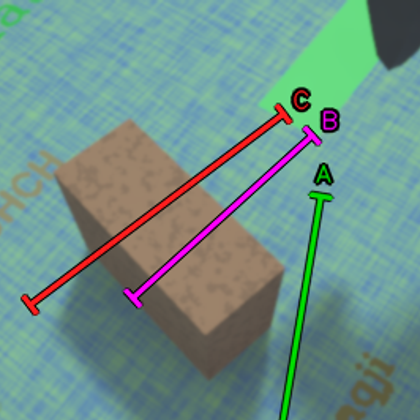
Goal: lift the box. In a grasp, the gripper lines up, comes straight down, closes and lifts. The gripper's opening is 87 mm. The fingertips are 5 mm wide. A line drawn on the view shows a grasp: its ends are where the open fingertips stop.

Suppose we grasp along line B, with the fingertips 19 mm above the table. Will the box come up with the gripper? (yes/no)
yes
